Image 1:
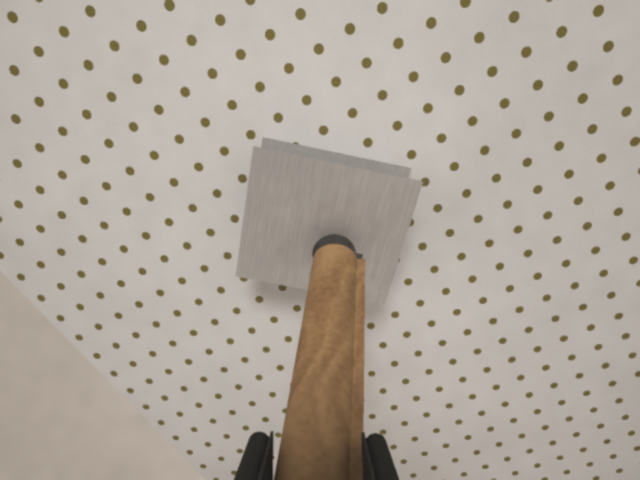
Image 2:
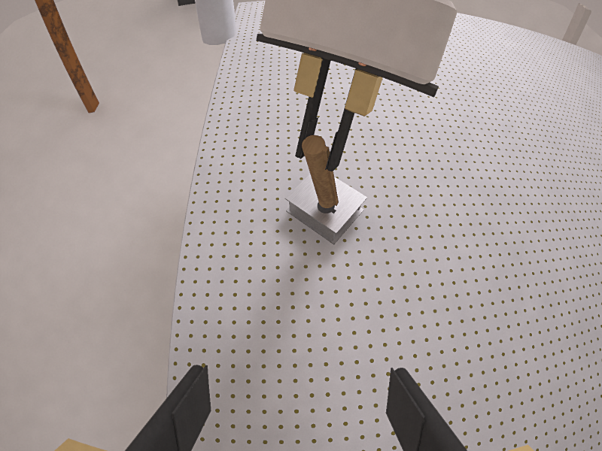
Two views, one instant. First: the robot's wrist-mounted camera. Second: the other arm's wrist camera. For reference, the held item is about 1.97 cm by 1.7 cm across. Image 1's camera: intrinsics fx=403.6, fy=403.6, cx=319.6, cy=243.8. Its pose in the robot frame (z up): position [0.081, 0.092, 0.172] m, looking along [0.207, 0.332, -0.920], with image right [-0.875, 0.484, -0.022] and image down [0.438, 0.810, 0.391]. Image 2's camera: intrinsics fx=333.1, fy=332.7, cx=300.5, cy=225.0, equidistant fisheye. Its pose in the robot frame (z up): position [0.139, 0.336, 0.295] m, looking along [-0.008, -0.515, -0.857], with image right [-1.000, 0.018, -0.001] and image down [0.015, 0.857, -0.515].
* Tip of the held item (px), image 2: (327, 200)
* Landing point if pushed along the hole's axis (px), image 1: (335, 252)
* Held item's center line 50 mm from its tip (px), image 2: (321, 174)
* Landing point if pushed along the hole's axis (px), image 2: (326, 205)
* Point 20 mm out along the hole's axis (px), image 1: (334, 277)
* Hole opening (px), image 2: (325, 206)

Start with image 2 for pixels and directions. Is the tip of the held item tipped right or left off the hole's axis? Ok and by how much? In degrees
Right, 9°

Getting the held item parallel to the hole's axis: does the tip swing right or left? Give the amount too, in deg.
Left, 9°

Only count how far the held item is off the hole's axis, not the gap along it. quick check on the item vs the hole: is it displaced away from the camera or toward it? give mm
away from the camera, 1 mm

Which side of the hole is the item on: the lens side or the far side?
the far side
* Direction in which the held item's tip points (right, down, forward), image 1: [0.10, -0.59, 0.80]
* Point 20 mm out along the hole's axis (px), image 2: (327, 194)

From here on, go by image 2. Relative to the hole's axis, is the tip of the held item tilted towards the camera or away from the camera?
Away
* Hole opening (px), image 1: (333, 254)

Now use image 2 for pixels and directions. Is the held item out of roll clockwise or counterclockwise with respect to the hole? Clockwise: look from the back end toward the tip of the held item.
Counterclockwise
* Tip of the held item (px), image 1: (335, 262)

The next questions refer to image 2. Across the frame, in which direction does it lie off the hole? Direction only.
right

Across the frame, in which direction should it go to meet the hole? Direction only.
left
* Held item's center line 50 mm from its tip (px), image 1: (323, 373)

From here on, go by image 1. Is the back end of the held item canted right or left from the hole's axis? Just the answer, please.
Left

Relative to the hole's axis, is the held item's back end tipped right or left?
Left
